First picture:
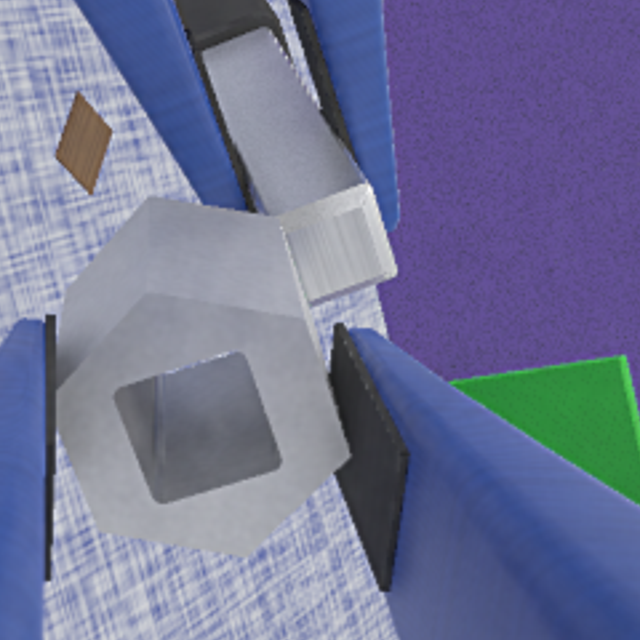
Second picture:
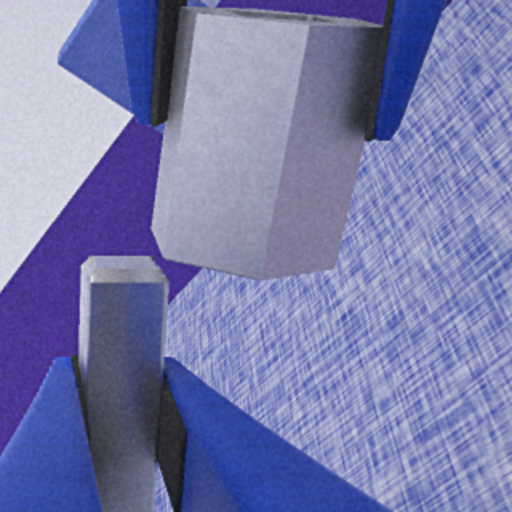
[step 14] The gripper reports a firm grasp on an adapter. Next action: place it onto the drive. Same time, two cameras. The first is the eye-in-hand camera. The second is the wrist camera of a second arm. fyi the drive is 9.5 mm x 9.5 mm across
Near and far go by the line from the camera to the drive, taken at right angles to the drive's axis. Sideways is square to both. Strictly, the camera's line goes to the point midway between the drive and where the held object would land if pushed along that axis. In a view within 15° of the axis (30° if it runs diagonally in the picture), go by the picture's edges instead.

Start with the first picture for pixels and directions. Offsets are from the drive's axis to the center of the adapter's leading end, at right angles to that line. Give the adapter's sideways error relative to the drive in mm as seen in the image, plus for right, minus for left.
-13.2 mm
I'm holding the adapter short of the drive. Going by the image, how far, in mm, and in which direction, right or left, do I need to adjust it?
13.2 mm, right
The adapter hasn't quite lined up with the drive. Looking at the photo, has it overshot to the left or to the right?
It has overshot to the left.
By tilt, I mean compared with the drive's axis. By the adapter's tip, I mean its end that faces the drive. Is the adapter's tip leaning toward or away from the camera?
It's leaning away from the camera.
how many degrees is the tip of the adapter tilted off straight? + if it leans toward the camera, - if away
-6.5°
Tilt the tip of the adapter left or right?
Left
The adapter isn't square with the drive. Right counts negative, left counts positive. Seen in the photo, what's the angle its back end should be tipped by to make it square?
-3.3°
